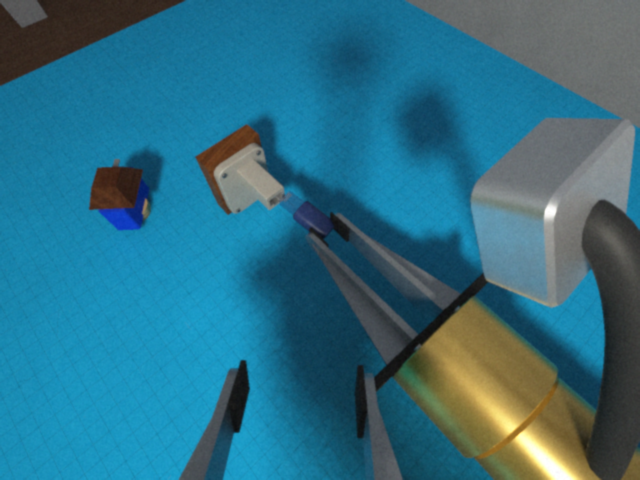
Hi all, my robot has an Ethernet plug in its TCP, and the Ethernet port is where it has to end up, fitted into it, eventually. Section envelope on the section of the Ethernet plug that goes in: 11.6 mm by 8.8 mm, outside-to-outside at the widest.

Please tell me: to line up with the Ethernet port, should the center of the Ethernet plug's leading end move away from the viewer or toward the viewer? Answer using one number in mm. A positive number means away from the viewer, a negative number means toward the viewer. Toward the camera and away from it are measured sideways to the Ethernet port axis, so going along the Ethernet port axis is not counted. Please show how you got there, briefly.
Tip at (284, 197), Ethernet port at (276, 198)
Gap along the axis ≈ 8.1 mm
Pushed straight in, it lands at (277, 190)
Its miss has a component of 4.5 px toward the viewer
Scale that way ≈ 0.67 px/mm
Offset = 4.5 / 0.67 = 6.7 mm
Answer: 6.7

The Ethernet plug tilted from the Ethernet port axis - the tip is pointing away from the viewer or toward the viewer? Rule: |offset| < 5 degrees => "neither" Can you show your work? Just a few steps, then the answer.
If it were straight, the Ethernet plug would be seen about 61° from end-on
It's seen about 74° from end-on
Its tail end leans 74 - 61 = 13° away from the viewer, so its tip points toward the viewer
Answer: toward

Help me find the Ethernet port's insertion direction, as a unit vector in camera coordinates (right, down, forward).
[-0.68, -0.65, 0.35]

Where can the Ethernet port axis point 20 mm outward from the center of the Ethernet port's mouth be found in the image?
(293, 214)

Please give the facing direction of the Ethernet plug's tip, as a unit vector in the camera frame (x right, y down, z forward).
[-0.78, -0.61, 0.13]
